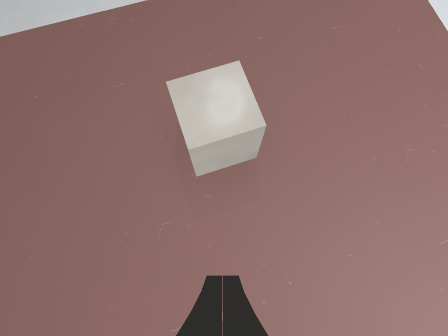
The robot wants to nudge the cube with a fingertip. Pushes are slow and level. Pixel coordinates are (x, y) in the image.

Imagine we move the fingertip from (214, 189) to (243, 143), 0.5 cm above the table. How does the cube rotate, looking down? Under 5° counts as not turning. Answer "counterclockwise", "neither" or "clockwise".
counterclockwise
